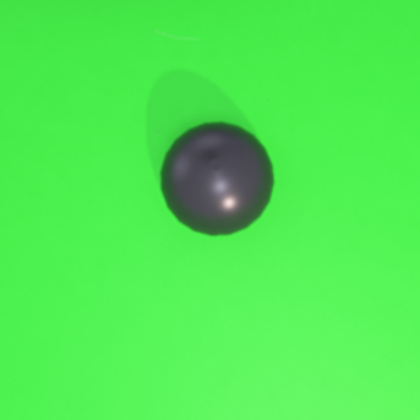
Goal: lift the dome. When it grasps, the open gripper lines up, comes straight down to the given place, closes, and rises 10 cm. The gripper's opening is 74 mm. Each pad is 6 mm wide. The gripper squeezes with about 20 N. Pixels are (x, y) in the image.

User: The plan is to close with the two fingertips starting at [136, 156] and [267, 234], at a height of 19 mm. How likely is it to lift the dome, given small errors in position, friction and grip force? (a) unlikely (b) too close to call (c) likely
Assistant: a
